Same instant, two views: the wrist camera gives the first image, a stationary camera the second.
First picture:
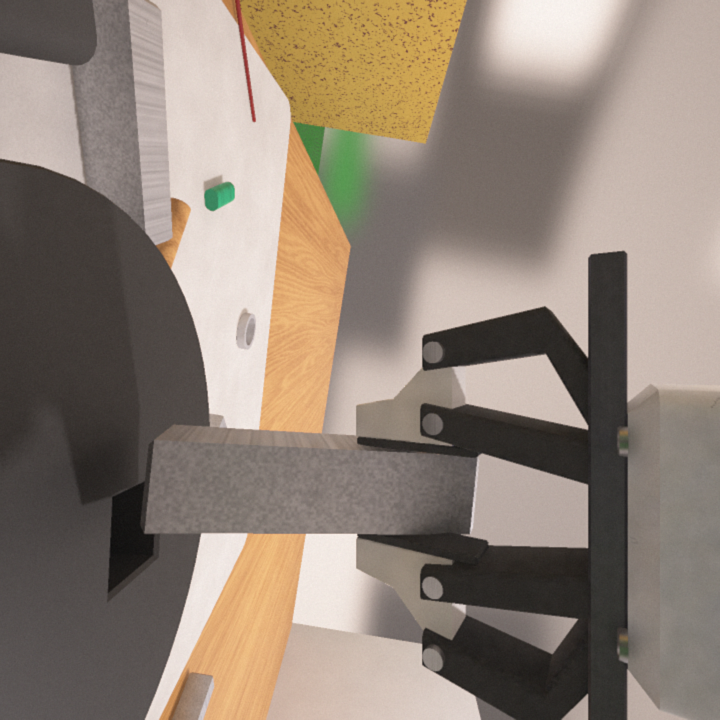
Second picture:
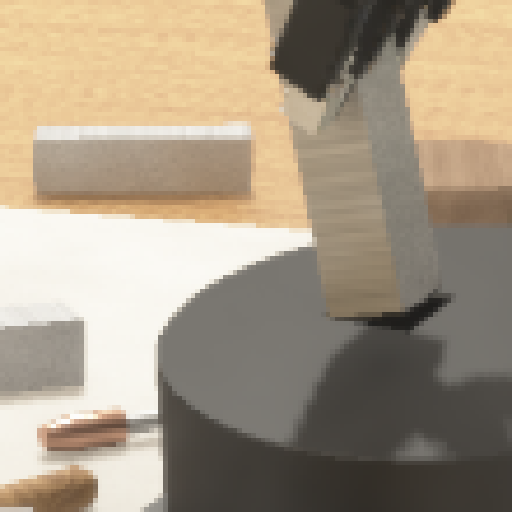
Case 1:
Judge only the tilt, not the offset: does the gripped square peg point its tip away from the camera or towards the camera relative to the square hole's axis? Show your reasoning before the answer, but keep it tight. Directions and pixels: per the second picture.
If it were straight, the gripped square peg would be seen about 67° from end-on
It's seen about 77° from end-on
Its tail end leans 77 - 67 = 10° away from the camera, so its tip points towards the camera
Final answer: Towards

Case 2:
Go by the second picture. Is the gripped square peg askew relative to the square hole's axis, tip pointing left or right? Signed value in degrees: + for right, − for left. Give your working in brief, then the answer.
Tip at [386, 306]
30 mm back along its center line: [360, 174]
If it were straight, that would be at [384, 178]
The difference has a component of 23.7 px left
At about 4.65 px/mm, that's 23.7 / 4.65 = 5.1 mm
Its tail end leans asin(5.1 / 30) = 10° that way, so its tip points right
Final answer: +10

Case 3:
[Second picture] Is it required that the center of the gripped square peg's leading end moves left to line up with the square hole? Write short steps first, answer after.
Tip at [386, 306], square hole at [389, 306]
Gap along the axis ≈ 7.1 mm
Pushed straight in, it lands at [387, 336]
Its miss has a component of 3.1 px left
Scale that way ≈ 4.49 px/mm
Offset = 3.1 / 4.49 = 0.7 mm
Final answer: No

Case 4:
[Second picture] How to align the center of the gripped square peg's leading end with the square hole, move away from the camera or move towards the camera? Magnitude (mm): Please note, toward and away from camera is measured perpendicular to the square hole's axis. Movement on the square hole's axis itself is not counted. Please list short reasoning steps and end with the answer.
The second picture: tip at [386, 306], square hole at [389, 306]
The first picture: tip at [154, 473], square hole at [138, 529]
Let g be the gap along the axis, d the offset away from the second picture's camera, and s the offset to the right in the second picture
s ≈ -0.7 mm
In the second picture it looks -0.1 mm out along the axis: 0.92 g + 0.39 d = -0.1
In the first picture it looks -11.5 mm across the axis (down is positive): 0.64 d + 0.77 s = -11.5
Solving: g = 7.2 mm, d = -17.1 mm
Final answer: 17.1 mm away

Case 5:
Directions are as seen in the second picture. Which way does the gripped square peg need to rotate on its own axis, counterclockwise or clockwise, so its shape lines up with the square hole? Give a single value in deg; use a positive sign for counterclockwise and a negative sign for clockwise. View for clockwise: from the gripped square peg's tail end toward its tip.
-2

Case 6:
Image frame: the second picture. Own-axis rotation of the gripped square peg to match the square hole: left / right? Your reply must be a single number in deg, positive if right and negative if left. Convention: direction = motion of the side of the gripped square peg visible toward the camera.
-2
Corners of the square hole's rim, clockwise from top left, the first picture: [114, 497], [160, 475], [157, 555], [110, 595]
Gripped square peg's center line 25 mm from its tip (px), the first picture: [270, 477]
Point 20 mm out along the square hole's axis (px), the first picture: [222, 531]
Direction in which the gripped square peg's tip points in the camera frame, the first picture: [-0.97, -0.10, -0.23]
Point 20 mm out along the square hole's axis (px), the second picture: [388, 223]
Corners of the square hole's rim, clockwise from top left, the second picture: [327, 315], [373, 282], [452, 296], [407, 330]
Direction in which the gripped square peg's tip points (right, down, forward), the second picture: [0.25, 0.91, 0.34]
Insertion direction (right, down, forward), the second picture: [0.11, 0.84, 0.52]
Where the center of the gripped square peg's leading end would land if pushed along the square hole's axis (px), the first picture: [122, 472]
